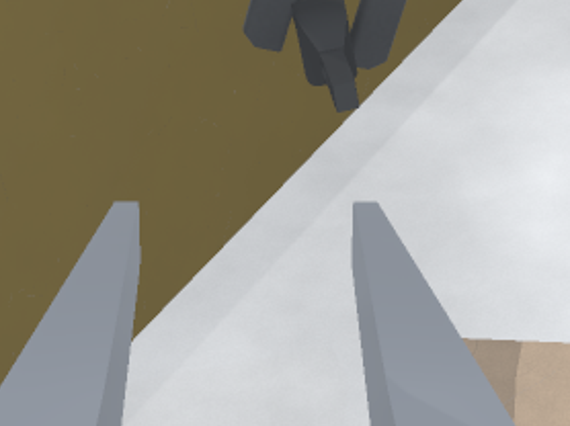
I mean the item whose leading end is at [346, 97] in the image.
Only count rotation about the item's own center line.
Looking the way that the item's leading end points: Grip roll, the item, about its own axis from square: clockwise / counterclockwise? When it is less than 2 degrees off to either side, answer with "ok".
clockwise
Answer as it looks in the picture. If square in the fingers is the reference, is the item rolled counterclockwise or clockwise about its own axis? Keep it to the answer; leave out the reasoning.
counterclockwise
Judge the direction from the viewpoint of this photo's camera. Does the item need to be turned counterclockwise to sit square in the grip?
no
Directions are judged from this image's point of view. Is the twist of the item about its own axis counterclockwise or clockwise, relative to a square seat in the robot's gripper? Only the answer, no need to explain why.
counterclockwise
